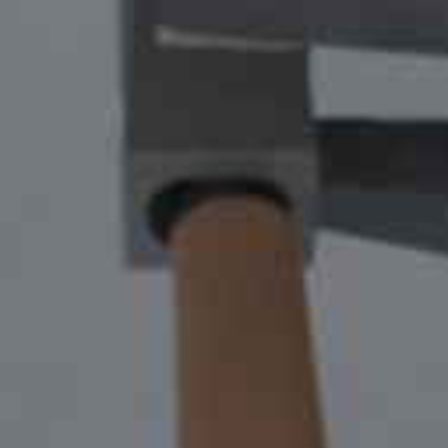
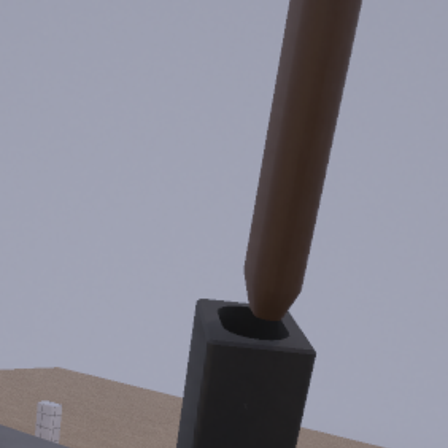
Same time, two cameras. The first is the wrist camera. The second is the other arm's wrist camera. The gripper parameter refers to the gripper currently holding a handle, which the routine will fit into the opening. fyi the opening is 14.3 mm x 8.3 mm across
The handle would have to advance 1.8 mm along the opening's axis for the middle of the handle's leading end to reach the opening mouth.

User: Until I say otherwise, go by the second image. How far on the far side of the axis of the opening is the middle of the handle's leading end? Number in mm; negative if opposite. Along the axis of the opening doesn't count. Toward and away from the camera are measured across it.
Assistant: -1
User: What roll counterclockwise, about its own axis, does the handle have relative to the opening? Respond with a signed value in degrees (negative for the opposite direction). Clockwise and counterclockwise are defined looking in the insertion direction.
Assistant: 1.4
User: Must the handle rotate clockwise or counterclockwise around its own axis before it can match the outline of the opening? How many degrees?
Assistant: clockwise, 1.4°
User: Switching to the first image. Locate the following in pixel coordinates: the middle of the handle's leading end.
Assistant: [233, 214]
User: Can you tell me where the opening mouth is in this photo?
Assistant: [219, 215]
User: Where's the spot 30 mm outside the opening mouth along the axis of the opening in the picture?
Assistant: [224, 406]
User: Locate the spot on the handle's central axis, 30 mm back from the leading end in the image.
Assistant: [248, 407]
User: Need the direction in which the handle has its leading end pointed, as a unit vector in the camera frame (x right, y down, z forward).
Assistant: [0.00, -0.69, 0.72]
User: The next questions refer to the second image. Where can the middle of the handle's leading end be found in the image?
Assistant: [265, 311]
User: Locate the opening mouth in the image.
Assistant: [252, 321]
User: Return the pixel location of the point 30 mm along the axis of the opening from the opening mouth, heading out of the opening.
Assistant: [298, 55]
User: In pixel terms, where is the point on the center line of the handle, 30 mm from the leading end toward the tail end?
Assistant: [317, 36]
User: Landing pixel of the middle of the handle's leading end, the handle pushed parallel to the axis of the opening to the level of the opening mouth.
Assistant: [262, 325]
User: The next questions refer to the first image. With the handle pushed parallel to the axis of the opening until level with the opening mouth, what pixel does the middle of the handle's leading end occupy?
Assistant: [233, 204]
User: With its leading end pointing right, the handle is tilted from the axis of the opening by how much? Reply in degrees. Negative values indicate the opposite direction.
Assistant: -1.2
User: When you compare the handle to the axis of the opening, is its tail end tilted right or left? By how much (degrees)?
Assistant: right, 1.2°
